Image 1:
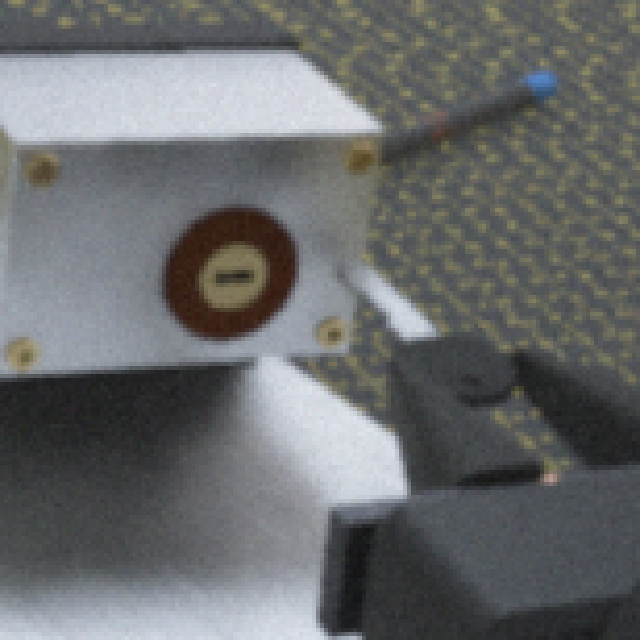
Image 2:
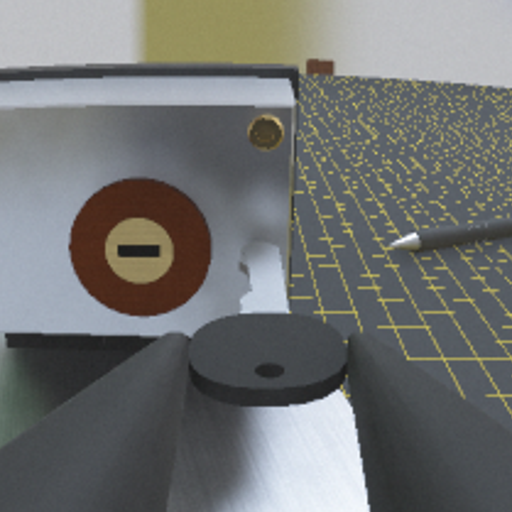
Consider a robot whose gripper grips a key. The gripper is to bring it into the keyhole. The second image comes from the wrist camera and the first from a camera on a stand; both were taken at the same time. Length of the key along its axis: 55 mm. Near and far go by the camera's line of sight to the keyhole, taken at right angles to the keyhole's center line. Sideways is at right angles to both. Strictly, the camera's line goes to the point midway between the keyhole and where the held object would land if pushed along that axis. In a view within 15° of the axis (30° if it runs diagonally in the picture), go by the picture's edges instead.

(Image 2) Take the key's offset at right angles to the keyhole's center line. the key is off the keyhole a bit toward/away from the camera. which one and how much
toward, 7.4 mm

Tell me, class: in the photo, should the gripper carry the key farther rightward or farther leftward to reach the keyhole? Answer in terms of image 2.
It should carry it farther leftward.

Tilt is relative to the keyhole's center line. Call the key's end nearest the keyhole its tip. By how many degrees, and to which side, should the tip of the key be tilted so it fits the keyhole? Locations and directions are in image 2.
3° to the right
